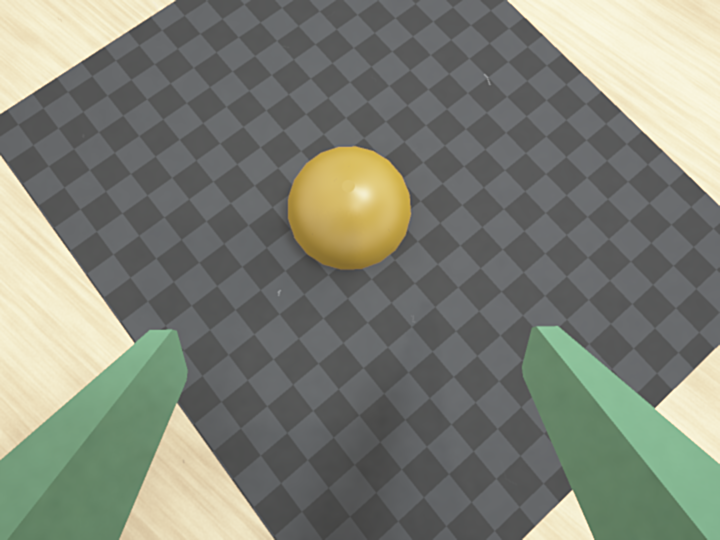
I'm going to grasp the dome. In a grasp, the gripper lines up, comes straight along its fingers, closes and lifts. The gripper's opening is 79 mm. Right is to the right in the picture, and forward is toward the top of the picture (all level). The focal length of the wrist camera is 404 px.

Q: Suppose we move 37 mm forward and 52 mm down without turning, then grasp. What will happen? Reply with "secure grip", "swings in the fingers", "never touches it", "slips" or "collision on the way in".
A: slips
